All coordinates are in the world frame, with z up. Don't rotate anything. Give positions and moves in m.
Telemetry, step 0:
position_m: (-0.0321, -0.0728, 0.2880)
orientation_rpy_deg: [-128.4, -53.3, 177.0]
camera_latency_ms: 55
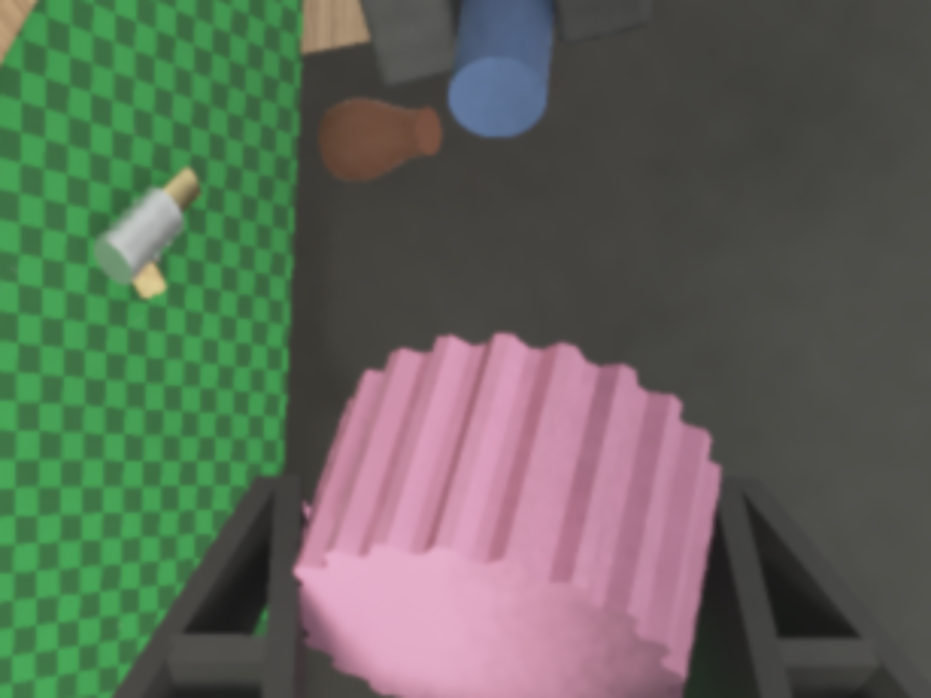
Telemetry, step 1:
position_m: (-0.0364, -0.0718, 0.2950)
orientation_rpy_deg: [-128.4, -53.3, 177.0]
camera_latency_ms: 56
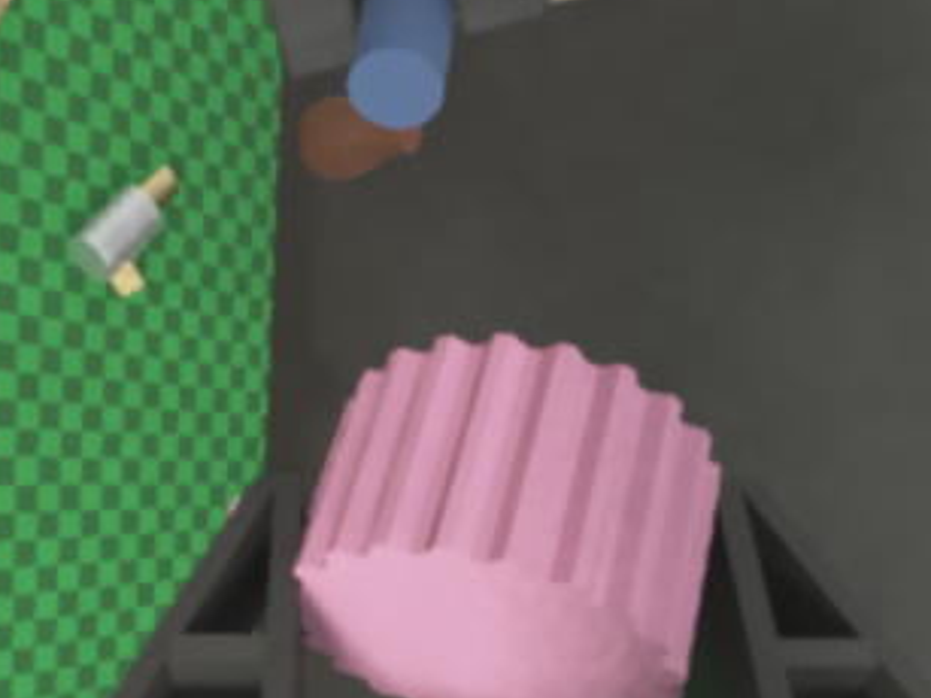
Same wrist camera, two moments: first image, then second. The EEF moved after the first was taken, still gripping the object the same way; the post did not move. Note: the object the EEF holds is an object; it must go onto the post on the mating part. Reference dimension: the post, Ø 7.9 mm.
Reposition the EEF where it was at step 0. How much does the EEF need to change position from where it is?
(0.0043, -0.0010, -0.0070)

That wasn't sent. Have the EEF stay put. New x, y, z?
(-0.0364, -0.0718, 0.2950)

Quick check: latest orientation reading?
[-128.4, -53.3, 177.0]
